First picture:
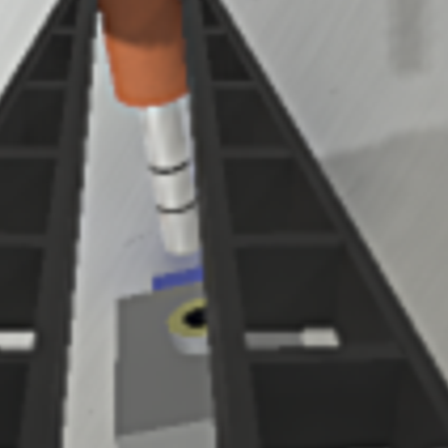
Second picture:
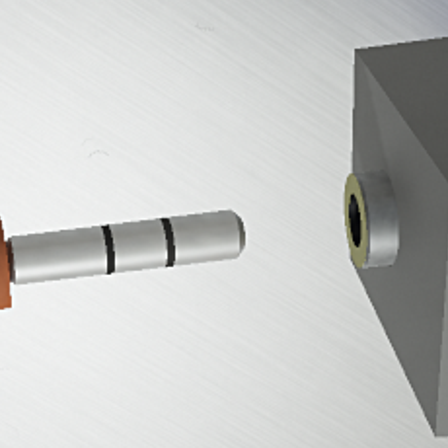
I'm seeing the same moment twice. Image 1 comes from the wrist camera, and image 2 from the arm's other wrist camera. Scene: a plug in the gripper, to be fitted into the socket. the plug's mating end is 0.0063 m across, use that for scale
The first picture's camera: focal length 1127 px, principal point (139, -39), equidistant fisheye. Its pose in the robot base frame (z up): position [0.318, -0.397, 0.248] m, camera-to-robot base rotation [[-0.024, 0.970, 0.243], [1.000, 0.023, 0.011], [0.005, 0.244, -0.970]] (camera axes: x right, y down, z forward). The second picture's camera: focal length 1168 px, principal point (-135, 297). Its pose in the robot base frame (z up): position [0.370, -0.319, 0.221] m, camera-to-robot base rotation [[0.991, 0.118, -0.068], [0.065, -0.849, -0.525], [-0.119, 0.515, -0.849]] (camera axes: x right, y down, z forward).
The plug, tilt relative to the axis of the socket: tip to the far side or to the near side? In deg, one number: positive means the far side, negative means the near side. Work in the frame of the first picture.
8

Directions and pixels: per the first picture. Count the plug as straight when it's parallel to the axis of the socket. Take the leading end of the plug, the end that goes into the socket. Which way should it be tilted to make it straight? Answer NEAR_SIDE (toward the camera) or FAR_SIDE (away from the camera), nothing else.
NEAR_SIDE

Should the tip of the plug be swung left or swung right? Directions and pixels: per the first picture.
It should be swung right.

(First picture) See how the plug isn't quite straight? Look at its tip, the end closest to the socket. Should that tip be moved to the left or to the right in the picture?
Right
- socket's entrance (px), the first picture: (202, 316)
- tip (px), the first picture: (185, 247)
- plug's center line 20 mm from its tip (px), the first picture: (165, 143)
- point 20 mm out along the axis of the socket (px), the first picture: (177, 214)
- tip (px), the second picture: (240, 233)
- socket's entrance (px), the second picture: (355, 220)
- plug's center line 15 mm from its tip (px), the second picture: (122, 247)
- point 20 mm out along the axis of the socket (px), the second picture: (190, 237)
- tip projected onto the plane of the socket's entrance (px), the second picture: (355, 221)
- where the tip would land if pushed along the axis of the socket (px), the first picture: (202, 317)
